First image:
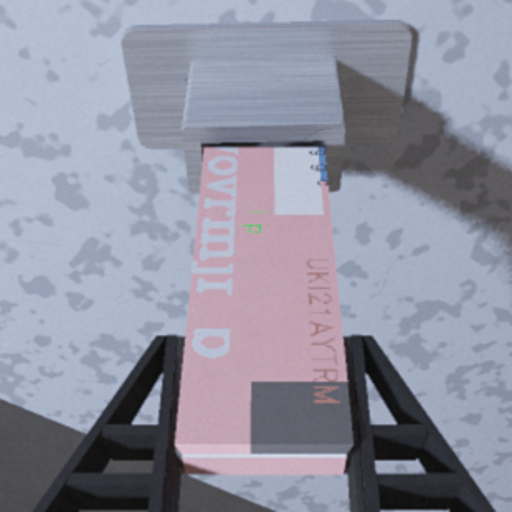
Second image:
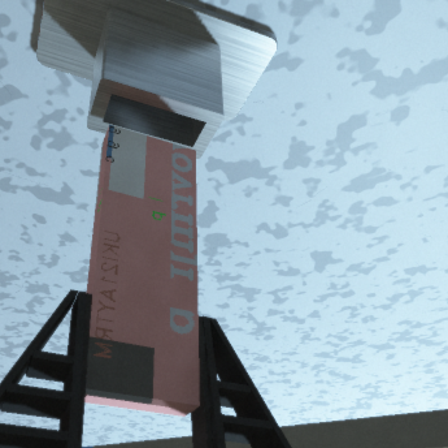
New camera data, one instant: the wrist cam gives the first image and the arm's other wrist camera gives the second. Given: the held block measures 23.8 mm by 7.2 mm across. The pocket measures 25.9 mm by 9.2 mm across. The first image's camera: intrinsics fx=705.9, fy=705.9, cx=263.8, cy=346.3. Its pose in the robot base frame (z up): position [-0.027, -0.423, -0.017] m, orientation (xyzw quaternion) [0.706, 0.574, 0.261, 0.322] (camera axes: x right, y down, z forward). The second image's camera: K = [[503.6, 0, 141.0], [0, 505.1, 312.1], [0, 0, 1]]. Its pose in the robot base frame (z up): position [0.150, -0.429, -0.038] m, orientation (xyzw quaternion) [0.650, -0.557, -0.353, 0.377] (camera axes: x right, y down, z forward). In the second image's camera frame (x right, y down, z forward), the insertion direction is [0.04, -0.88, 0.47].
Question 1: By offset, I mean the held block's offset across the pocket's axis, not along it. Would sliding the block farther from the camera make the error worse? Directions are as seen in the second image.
Yes
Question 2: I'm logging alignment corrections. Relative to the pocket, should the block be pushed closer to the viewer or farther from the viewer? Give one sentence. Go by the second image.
It should be pushed closer to the viewer.
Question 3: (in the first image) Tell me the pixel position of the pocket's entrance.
(263, 160)
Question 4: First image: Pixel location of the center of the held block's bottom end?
(264, 160)
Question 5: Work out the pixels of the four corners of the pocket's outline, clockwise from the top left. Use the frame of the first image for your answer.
(200, 142), (326, 140), (324, 178), (204, 180)
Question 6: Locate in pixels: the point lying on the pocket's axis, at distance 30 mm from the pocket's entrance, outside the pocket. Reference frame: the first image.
(263, 256)
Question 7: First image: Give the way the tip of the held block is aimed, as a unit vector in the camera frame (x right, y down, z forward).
[0.00, -0.75, 0.66]
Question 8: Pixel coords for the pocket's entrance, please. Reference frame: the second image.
(154, 122)
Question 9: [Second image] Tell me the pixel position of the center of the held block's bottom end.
(149, 144)
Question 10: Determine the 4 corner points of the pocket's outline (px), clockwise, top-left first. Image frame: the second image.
(111, 93), (206, 122), (192, 147), (102, 121)
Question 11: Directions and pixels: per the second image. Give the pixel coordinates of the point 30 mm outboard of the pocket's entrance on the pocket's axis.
(150, 212)
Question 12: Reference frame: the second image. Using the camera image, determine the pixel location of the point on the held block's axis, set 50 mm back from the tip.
(141, 312)
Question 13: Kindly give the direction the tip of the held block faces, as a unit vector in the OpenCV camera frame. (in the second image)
[0.04, -0.88, 0.47]
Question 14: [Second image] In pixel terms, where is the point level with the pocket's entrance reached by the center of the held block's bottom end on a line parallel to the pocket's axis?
(149, 131)
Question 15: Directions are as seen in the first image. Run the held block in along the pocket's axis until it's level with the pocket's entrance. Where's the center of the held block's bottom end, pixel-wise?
(264, 146)
